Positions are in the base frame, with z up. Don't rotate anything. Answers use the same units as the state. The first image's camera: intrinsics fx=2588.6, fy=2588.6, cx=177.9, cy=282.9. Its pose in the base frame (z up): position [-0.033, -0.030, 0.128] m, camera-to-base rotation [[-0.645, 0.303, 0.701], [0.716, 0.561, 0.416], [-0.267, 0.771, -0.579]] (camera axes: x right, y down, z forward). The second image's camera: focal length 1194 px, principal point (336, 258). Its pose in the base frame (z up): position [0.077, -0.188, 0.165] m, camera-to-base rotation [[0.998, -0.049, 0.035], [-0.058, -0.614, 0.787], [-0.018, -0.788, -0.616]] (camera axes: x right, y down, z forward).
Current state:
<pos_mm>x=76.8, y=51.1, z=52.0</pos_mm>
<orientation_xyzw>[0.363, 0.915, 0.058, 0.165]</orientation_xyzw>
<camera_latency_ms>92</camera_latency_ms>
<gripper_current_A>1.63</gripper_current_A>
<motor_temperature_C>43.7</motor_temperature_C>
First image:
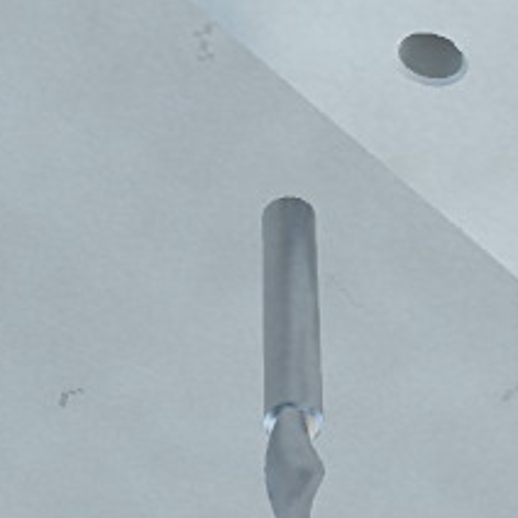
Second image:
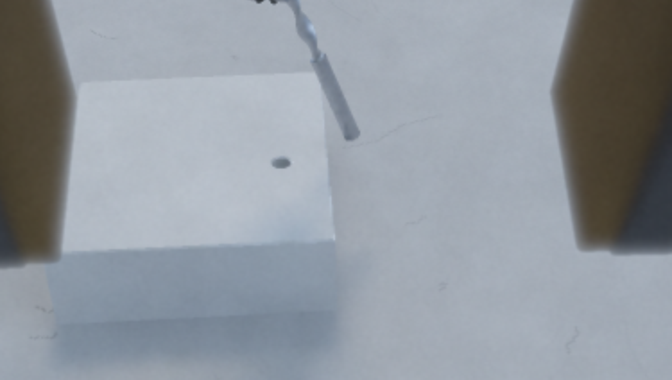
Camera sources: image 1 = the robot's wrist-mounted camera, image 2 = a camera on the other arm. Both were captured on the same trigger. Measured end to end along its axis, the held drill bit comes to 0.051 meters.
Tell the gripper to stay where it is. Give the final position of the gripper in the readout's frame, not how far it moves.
x=76.8, y=51.1, z=52.0

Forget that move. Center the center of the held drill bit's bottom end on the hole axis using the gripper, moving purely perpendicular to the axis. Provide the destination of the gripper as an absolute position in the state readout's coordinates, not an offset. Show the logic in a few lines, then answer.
Now at x=76.8, y=51.1, z=52.0
Move by x=-17.3, y=-4.2, z=0.0
x: 76.8 - 17.3 = 59.5
y: 51.1 - 4.2 = 46.9
z: 52.0 + 0.0 = 52.0
Answer: x=59.5, y=46.9, z=52.0
